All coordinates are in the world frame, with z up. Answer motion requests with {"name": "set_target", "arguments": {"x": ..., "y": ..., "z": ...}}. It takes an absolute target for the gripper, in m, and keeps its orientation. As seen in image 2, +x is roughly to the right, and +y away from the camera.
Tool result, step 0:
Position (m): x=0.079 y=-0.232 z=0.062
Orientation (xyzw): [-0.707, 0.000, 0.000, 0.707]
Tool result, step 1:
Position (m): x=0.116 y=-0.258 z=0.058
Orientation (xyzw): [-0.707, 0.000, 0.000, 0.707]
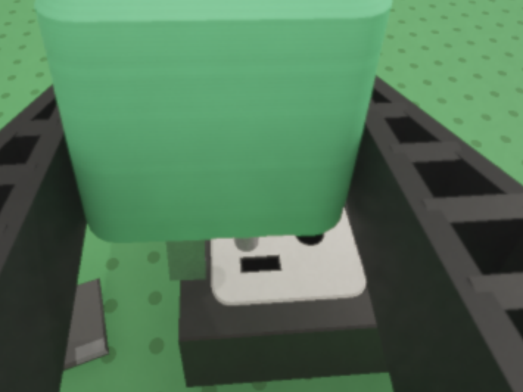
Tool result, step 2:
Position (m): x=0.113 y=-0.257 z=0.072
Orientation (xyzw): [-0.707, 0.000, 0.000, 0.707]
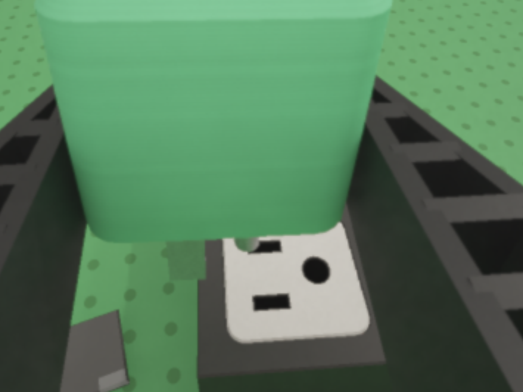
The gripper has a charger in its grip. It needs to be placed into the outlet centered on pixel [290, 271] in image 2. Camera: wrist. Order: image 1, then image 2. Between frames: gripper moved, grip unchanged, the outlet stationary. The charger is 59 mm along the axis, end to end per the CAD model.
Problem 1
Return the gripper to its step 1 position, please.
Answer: {"name": "set_target", "arguments": {"x": 0.116, "y": -0.258, "z": 0.058}}
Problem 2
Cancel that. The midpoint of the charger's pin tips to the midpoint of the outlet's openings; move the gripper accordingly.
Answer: {"name": "set_target", "arguments": {"x": 0.129, "y": -0.253, "z": 0.052}}
